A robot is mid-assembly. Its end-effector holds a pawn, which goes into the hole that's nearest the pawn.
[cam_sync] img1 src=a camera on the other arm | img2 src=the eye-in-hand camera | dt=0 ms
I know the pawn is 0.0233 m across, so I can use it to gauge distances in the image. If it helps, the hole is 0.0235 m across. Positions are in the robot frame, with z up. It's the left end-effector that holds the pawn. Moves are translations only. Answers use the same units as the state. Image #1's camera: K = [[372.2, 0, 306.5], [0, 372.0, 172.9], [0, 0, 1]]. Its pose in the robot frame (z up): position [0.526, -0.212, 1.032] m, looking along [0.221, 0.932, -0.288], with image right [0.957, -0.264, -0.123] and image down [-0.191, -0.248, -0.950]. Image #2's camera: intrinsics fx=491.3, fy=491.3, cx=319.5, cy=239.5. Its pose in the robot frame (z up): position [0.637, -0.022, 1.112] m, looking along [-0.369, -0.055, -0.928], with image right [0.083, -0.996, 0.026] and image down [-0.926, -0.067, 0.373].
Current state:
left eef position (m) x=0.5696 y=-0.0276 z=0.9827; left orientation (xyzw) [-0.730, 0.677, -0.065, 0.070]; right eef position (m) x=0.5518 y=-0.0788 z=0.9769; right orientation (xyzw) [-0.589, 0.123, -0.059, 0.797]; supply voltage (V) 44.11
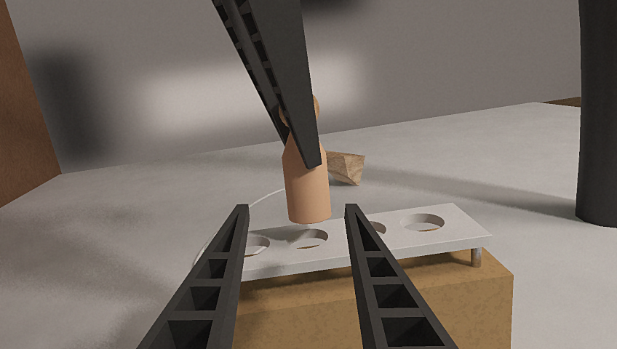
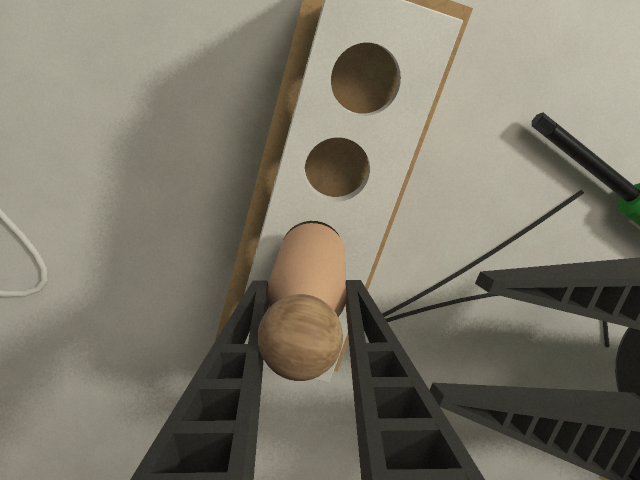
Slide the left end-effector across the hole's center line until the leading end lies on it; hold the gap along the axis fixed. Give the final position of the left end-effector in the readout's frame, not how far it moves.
x=0.5662 y=-0.0278 z=0.9827
